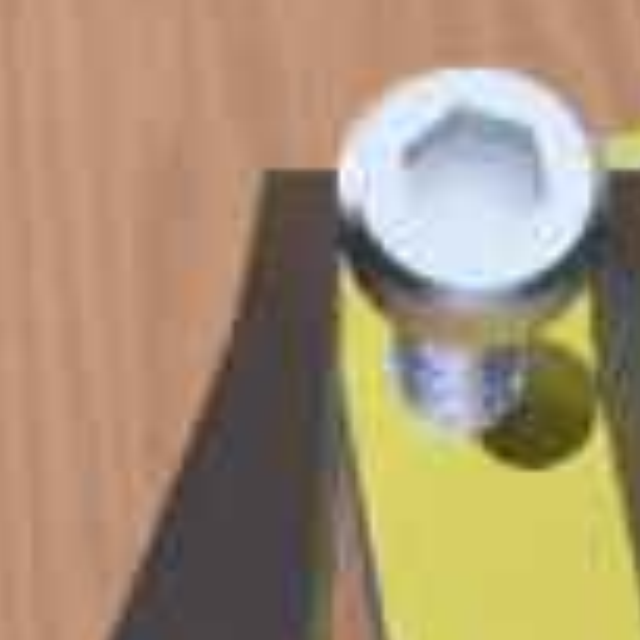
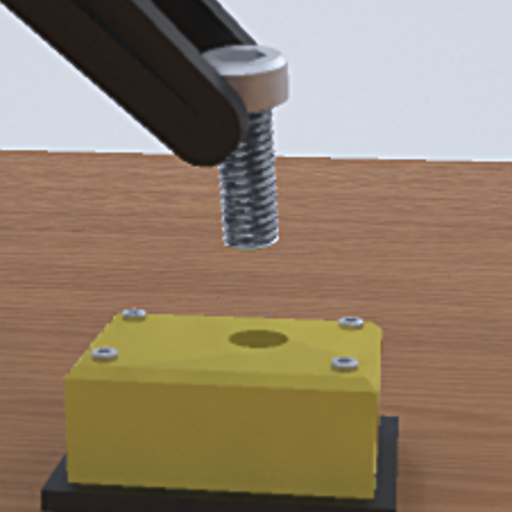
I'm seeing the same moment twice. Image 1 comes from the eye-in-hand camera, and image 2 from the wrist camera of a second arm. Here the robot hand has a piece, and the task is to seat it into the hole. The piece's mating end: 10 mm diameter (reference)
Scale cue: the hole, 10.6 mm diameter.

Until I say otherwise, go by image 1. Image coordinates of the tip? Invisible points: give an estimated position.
(455, 366)

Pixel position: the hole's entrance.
(532, 402)

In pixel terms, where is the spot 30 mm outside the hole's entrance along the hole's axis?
(479, 255)

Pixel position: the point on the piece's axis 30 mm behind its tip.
(472, 192)

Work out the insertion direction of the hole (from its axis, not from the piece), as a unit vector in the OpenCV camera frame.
[0.18, 0.55, 0.81]

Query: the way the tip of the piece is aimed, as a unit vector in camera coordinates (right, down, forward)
[0.00, 0.56, 0.83]

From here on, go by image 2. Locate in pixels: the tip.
(251, 241)

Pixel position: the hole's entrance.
(258, 338)

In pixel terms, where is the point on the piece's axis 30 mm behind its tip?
(240, 71)

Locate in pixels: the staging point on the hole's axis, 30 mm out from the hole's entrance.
(259, 167)

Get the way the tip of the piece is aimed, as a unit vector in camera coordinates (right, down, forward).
[0.06, 0.90, 0.43]

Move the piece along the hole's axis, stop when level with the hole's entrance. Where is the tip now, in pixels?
(250, 331)

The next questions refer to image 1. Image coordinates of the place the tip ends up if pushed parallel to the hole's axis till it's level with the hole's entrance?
(487, 436)

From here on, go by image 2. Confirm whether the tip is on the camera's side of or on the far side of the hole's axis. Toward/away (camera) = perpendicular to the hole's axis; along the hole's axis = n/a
far side

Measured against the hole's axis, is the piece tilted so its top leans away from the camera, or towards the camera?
towards

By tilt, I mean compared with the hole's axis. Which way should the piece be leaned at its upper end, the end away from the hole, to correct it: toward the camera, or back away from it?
Back away from it

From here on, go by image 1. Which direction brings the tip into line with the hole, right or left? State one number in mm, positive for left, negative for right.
-4.3

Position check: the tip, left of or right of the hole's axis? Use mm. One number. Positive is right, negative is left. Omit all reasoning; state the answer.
-4.3
